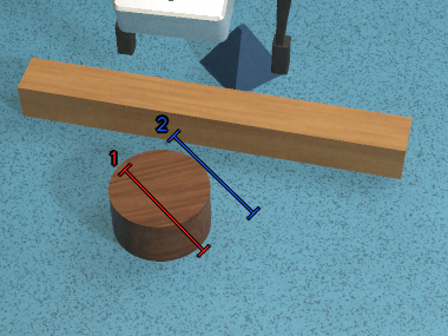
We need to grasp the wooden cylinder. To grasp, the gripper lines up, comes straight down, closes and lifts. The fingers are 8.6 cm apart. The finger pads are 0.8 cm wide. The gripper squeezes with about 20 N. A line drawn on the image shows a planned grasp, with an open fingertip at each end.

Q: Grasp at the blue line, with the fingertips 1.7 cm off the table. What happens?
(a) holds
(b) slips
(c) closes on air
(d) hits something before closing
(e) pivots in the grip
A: c
